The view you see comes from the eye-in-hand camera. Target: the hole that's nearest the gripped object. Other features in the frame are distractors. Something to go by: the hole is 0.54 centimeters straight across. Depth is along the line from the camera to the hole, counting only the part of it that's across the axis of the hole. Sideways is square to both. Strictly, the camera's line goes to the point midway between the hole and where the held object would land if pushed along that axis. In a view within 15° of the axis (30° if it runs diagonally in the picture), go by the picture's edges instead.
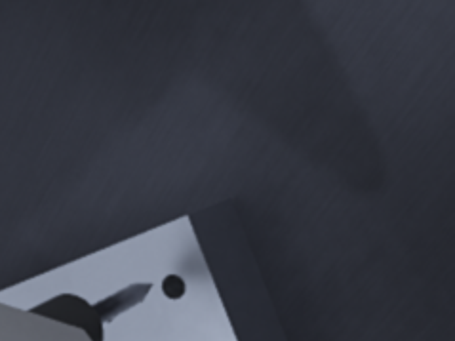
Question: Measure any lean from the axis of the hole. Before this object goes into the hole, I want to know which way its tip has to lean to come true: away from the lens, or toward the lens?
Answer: Away from the lens
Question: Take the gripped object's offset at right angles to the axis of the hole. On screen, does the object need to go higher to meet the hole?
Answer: No
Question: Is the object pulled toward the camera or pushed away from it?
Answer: pushed
